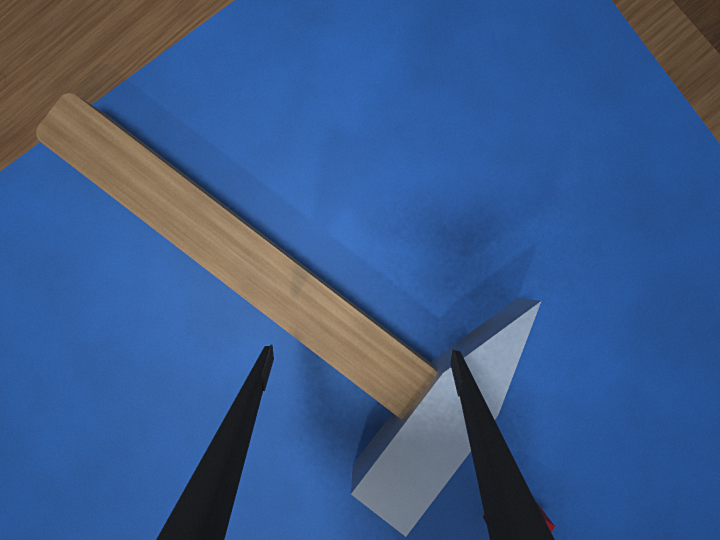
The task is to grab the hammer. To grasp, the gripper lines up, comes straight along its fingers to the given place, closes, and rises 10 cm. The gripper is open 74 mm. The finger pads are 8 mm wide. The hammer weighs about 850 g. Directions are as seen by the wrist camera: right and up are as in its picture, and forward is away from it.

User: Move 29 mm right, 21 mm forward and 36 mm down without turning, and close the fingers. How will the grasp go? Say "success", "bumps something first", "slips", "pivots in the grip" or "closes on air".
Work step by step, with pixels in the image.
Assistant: Open fingertips: (344, 422) and (504, 426)
Their height above the table: 30 mm
Way in: clear.
The fingers overlap it by 4 mm from their tips.
They meet a corner or a slope.
That's too steep for friction to hold.
Answer: slips

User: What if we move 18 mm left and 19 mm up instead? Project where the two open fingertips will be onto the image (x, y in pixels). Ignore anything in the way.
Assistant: (230, 305) and (407, 310)
